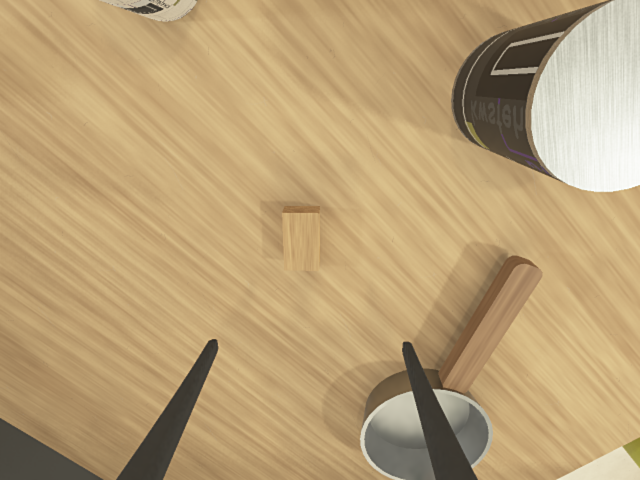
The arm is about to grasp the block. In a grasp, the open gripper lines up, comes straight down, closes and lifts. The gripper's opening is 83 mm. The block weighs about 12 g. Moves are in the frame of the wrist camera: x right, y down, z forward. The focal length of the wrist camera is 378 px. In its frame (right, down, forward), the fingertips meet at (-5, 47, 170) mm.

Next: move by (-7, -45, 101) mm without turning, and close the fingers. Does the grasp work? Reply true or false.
false

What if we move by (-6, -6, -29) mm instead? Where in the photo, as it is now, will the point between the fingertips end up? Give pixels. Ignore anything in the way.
(290, 351)

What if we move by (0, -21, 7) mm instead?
(309, 295)

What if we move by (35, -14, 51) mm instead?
(371, 297)

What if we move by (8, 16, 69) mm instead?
(324, 340)

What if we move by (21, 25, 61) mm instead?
(346, 359)

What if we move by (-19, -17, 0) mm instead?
(267, 308)

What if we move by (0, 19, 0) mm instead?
(309, 387)
